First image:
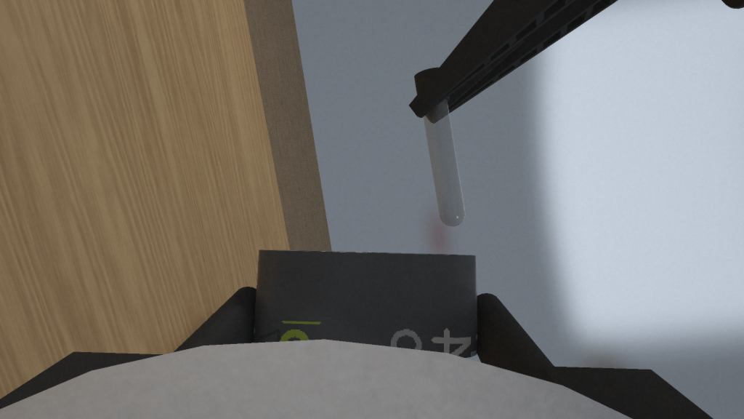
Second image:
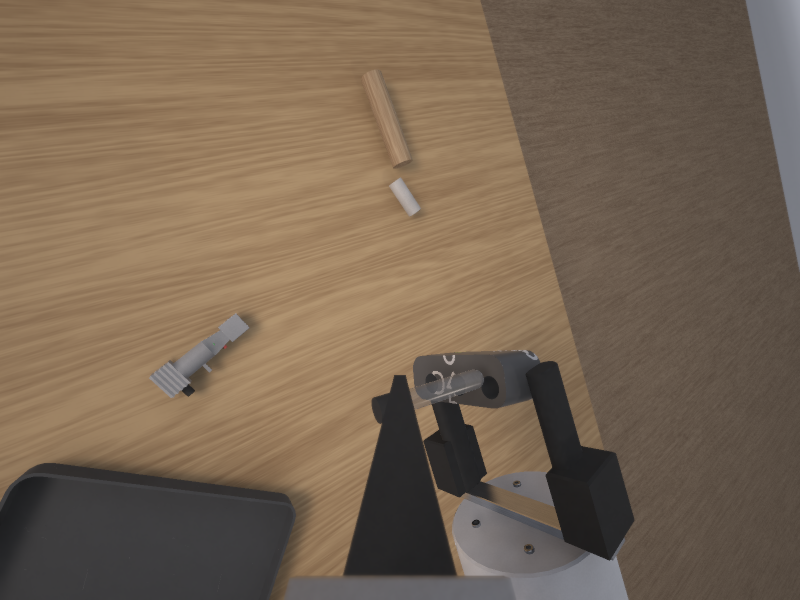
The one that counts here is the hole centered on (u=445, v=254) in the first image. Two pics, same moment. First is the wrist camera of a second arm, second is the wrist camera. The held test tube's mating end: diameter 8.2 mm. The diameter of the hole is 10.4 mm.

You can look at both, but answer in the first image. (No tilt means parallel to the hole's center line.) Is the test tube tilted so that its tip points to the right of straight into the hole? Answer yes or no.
yes

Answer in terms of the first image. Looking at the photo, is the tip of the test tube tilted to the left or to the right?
To the right.

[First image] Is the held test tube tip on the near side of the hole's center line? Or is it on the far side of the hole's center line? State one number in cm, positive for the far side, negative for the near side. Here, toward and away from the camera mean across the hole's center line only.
0.67

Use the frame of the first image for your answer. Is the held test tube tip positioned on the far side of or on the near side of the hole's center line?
far side

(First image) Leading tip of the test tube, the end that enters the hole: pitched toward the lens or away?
Away

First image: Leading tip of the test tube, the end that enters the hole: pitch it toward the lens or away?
Toward the lens

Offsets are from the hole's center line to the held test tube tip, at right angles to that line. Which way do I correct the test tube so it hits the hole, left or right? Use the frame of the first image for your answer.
left
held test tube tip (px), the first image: (454, 226)
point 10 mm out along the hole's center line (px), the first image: (445, 221)
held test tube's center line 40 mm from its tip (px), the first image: (434, 103)
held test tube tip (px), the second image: (481, 376)
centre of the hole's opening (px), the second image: (489, 387)
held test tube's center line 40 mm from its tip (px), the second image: (399, 403)
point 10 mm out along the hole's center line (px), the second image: (474, 390)
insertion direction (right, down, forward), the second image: [0.81, 0.00, 0.59]
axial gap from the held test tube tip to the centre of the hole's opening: 0.92 cm
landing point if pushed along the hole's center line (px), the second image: (495, 374)
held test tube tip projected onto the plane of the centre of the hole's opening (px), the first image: (454, 254)
